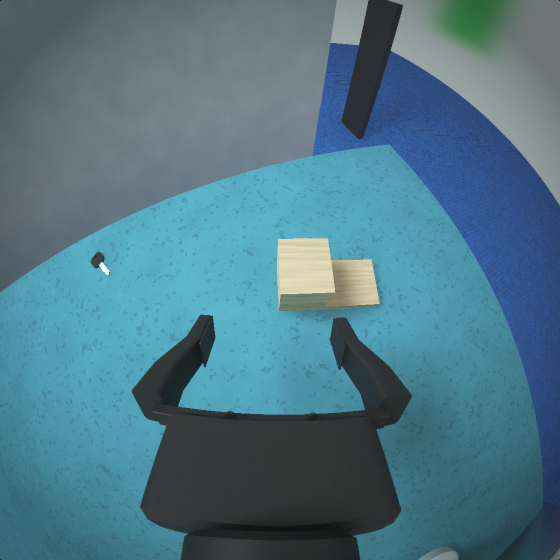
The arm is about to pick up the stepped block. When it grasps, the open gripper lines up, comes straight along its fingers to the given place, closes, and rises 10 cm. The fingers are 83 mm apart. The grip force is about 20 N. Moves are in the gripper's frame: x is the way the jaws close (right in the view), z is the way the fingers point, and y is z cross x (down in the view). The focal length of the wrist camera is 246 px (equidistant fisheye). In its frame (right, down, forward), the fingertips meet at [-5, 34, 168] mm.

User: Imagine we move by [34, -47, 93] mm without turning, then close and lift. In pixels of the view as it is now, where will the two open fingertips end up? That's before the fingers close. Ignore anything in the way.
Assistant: [267, 232] and [350, 235]

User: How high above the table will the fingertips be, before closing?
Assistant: 72 mm

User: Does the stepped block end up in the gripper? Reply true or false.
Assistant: false

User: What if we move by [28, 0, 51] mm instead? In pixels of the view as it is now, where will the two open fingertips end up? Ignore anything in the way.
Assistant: [257, 295] and [349, 296]

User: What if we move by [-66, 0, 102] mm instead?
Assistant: [178, 272] and [250, 273]

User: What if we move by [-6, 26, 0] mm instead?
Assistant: [210, 353] and [319, 356]

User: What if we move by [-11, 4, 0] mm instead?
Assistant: [200, 330] and [315, 333]

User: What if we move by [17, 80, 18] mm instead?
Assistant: [245, 386] and [332, 386]

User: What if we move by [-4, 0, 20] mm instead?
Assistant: [215, 312] and [321, 314]

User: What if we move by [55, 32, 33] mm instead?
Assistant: [288, 338] and [376, 336]

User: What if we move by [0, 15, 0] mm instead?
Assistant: [216, 344] and [328, 346]
